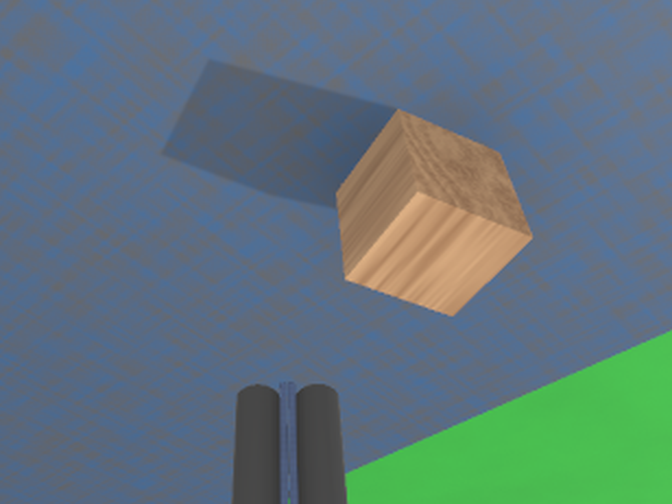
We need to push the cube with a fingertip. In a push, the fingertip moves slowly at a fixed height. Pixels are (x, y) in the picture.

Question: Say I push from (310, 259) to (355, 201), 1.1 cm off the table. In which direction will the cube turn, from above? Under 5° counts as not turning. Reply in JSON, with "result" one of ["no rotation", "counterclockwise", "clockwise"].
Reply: {"result": "clockwise"}
